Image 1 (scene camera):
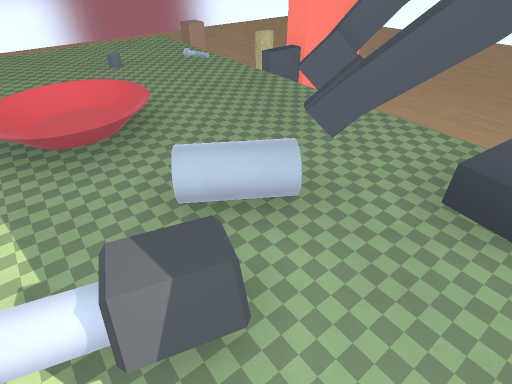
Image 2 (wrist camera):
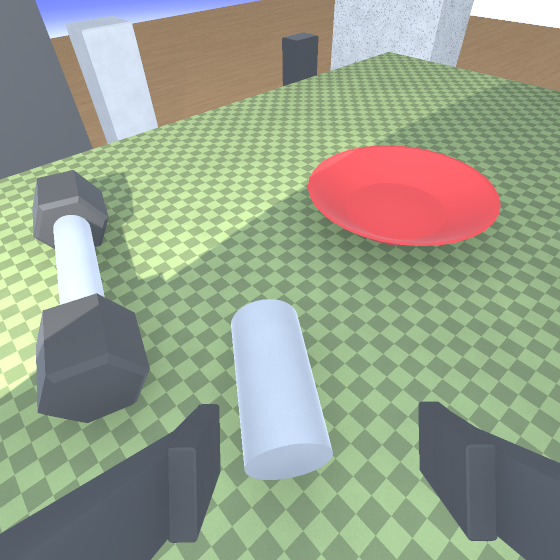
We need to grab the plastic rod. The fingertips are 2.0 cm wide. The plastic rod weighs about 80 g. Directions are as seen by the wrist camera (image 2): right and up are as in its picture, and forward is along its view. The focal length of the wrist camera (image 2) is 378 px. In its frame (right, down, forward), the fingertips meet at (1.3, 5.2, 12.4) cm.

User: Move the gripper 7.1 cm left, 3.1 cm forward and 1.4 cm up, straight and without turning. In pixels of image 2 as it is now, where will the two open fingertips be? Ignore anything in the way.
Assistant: (60, 373) and (218, 371)

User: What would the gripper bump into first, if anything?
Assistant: Nothing
